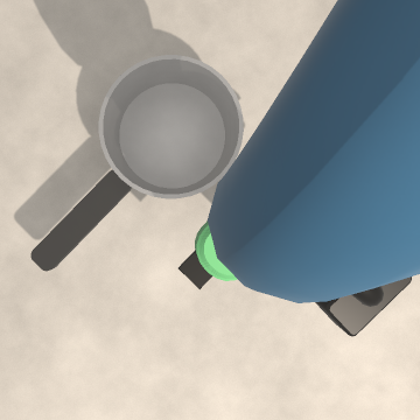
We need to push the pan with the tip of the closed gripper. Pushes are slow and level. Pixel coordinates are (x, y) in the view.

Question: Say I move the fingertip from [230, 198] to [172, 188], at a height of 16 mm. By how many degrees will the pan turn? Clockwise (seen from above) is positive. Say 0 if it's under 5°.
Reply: 15
